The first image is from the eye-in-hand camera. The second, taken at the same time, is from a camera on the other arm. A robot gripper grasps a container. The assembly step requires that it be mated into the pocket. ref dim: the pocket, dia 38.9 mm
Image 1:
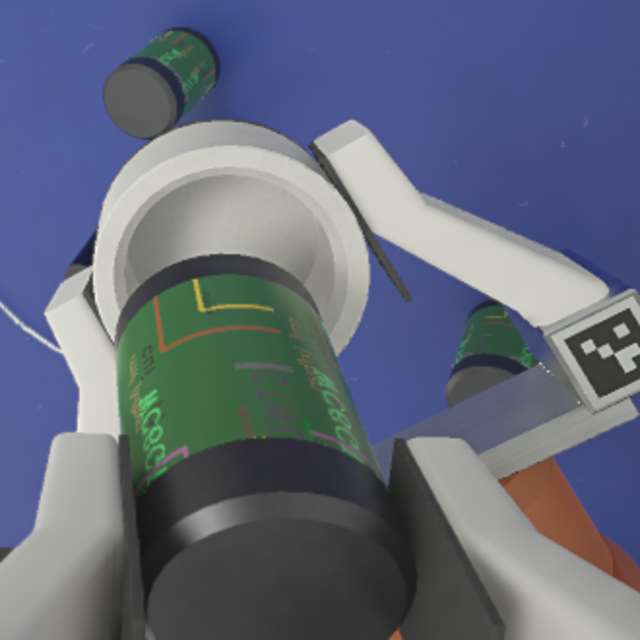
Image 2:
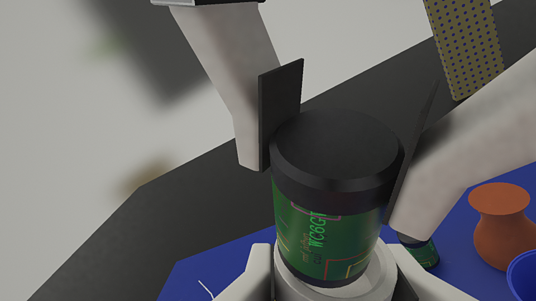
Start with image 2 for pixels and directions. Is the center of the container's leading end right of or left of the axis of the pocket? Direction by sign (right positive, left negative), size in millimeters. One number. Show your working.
Leading end at (322, 243), pocket at (333, 252)
Gap along the axis ≈ 8.7 mm
Pushed straight in, it lands at (320, 259)
Its miss has a component of 11.4 px left
Scale that way ≈ 2.47 px/mm
Offset = 11.4 / 2.47 = 4.6 mm
Final answer: -4.6
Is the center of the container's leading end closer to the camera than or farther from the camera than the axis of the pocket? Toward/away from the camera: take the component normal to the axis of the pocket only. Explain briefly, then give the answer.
Image 2: leading end at (322, 243), pocket at (333, 252)
Image 1: leading end at (215, 331), pocket at (229, 278)
Let g be the gap along the axis, d the offset away from image 2's camera, and s the offset to the right in image 2
s ≈ -4.6 mm
In image 2 it looks 2.2 mm out along the axis: 0.71 g + 0.7 d + 0.02 s = 2.2
In image 1 it looks 8.5 mm out along the axis: 0.38 g - 0.92 d - 0.03 s = 8.5
Solving: g = 8.7 mm, d = -5.5 mm
Final answer: closer
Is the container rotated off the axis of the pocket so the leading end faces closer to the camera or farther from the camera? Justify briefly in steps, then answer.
If it were straight, the container would be seen about 46° from end-on
It's seen about 32° from end-on
Its rear end leans 46 - 32 = 14° closer to the camera, so its leading end points farther from the camera
Final answer: farther
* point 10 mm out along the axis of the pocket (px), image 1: (234, 300)
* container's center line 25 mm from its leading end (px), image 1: (239, 438)
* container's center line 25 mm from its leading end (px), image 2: (327, 203)
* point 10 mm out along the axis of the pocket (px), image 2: (335, 234)
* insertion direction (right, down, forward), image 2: [0.00, 0.91, 0.42]
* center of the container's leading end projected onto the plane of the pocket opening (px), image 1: (212, 311)
